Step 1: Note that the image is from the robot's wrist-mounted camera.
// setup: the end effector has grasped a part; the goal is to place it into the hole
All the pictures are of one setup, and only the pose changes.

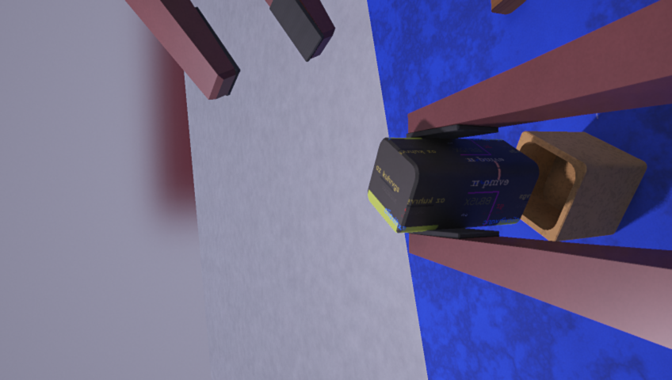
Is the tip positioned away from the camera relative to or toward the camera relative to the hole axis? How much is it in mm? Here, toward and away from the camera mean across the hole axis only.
Away, 1.2 mm

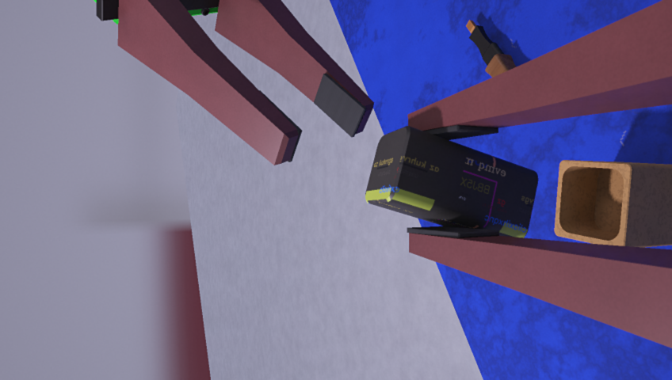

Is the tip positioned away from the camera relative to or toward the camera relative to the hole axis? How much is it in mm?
Toward, 1.6 mm

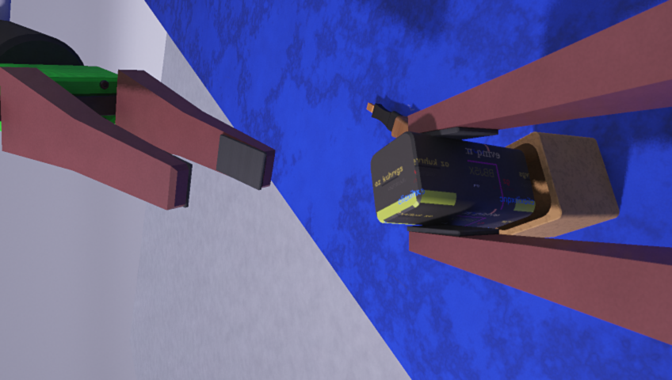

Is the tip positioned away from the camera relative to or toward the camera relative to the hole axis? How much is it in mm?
Away, 2.6 mm

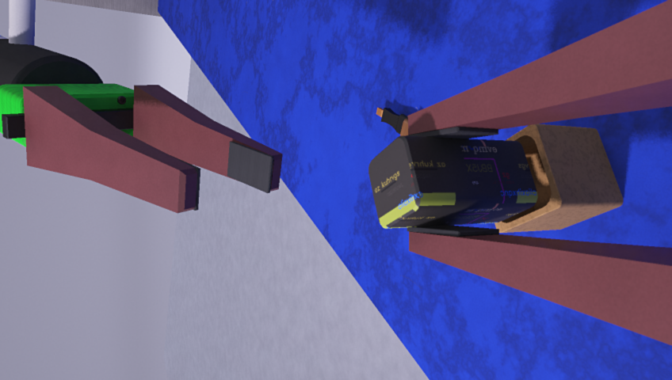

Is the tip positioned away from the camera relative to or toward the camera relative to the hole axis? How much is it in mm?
0.0 mm

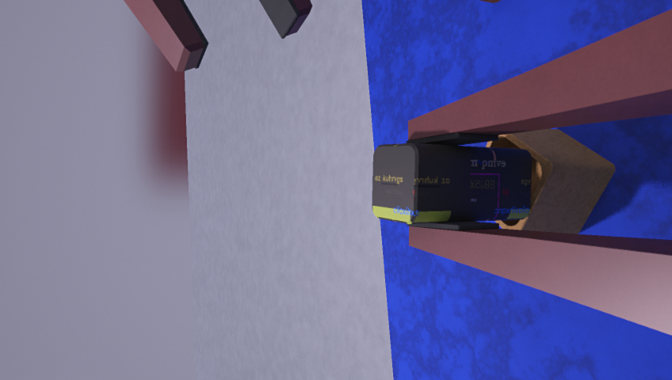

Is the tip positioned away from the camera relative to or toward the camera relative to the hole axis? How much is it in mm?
Toward, 2.0 mm

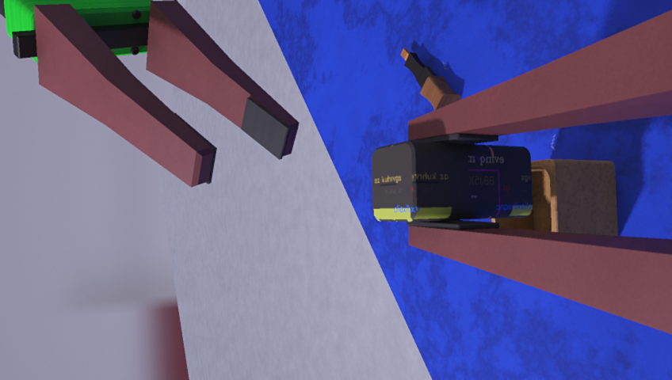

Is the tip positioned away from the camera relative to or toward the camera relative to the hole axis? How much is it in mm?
Toward, 2.6 mm

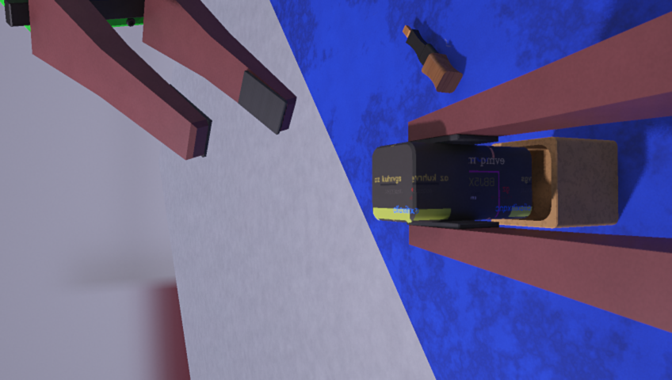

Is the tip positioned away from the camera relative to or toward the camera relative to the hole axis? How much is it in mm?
0.0 mm
